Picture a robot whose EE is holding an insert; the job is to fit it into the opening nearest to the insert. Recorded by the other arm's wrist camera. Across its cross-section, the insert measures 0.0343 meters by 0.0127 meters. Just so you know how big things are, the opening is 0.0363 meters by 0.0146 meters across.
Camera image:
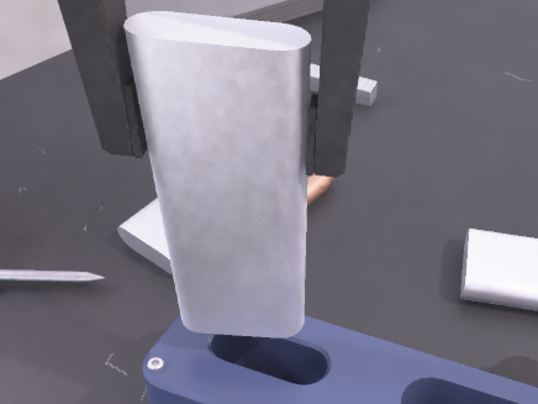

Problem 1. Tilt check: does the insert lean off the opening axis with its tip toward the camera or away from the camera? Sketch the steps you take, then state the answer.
If it were straight, the insert would be seen about 45° from end-on
It's seen about 42° from end-on
Its tail end leans 45 - 42 = 3° toward the camera, so its tip points away from the camera
Answer: Away

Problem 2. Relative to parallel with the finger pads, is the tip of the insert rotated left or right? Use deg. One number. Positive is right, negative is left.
+1

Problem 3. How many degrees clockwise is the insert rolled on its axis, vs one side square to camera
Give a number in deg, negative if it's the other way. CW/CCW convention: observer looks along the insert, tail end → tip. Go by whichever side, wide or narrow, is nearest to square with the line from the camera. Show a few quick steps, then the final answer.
Across its tip, its midline runs from [183, 314] to [303, 322]
Square to the camera, that would run from [181, 324] to [302, 312]
So it's rolled about 13° clockwise
Answer: +13

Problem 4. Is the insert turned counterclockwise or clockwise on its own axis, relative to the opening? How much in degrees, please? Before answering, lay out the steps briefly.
Across its tip, its midline runs from [183, 314] to [303, 322]
Matched to the opening, that would run from [190, 301] to [298, 335]
So it's rolled about 17° counterclockwise
Answer: 17° counterclockwise

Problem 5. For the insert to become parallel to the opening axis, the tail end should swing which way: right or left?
Right

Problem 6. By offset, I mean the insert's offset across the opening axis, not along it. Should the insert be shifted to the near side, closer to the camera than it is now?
Yes
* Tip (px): [243, 318]
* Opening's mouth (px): [269, 351]
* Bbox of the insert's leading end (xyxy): [181, 299, 303, 337]
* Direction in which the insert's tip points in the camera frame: [-0.10, 0.71, 0.70]
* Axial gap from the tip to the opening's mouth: 11.4 mm
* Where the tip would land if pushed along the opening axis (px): [244, 345]
